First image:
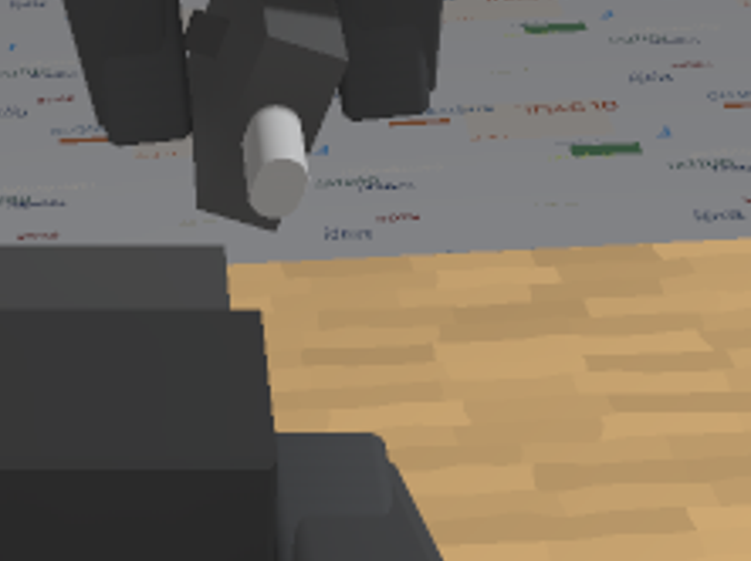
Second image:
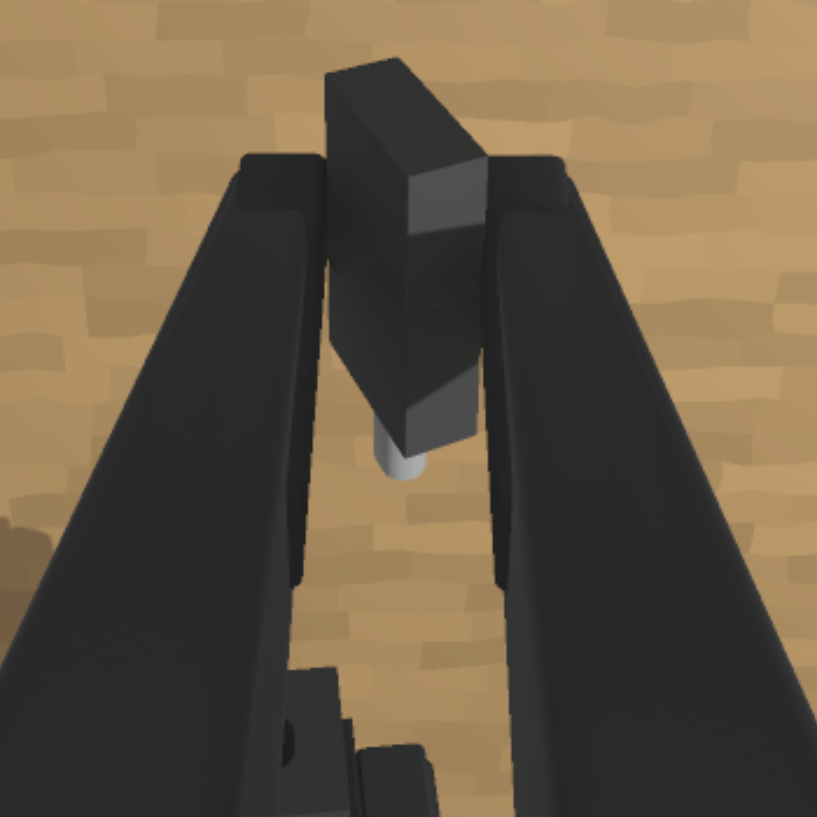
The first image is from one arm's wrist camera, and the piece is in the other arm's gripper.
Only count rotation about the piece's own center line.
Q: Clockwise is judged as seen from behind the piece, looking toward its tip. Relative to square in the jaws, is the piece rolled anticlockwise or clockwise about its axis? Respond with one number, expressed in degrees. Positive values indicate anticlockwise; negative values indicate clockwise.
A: +26
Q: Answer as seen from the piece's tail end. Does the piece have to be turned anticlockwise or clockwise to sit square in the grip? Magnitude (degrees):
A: Clockwise, 26°
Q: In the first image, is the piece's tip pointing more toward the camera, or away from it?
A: Toward
